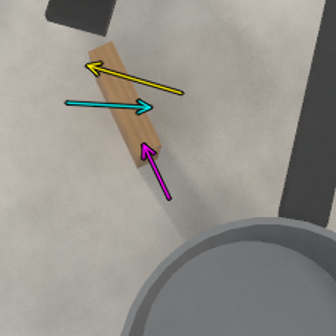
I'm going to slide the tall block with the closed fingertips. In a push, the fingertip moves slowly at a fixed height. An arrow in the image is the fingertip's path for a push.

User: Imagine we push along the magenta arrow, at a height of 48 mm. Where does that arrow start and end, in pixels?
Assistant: From [169, 198] to [144, 145]

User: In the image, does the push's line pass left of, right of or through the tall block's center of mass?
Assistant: Through it

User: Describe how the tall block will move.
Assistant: It slides along with almost no turn.
